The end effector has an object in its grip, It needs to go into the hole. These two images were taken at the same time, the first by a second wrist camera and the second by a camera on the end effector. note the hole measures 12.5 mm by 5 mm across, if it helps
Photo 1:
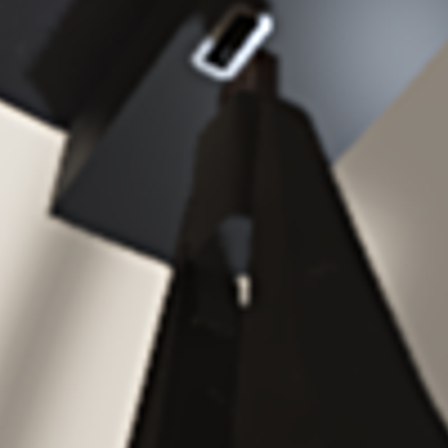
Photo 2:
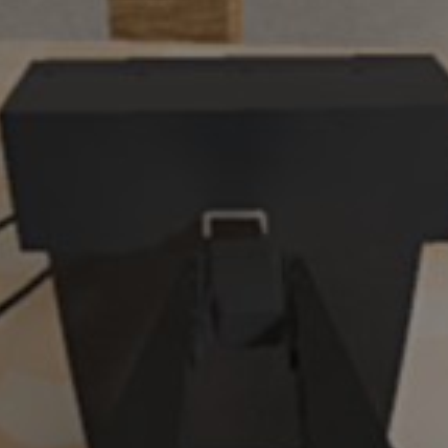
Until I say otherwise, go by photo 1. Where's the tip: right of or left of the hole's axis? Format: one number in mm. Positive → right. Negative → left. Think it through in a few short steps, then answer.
Tip at [249, 73], hole at [231, 42]
Gap along the axis ≈ 6.1 mm
Pushed straight in, it lands at [250, 50]
Its miss has a component of 18.8 px right
Scale that way ≈ 6.14 px/mm
Offset = 18.8 / 6.14 = 3.1 mm
Answer: 3.1

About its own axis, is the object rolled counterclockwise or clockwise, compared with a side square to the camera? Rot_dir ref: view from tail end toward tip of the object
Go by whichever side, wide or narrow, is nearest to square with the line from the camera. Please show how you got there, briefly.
Across its tip, its midline runs from [237, 67] to [261, 79]
Square to the camera, that would run from [235, 72] to [263, 74]
So it's rolled about 28° clockwise
Answer: Clockwise
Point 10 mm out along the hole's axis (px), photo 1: [229, 80]
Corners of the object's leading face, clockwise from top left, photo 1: [257, 43], [281, 55], [242, 101], [218, 90]
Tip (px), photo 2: [234, 226]
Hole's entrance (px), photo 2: [234, 224]
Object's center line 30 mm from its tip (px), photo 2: [248, 311]
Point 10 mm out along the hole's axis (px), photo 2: [236, 248]
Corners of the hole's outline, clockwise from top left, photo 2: [208, 216], [261, 215], [260, 232], [208, 233]
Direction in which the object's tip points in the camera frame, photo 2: [-0.10, -0.36, 0.93]
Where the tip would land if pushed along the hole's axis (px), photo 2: [233, 212]

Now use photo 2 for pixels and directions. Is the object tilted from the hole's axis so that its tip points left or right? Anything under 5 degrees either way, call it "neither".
neither

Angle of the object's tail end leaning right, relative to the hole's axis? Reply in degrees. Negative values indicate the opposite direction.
3

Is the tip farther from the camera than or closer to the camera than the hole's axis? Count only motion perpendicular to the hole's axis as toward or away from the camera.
Closer

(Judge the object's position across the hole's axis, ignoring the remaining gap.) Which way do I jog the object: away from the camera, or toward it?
away
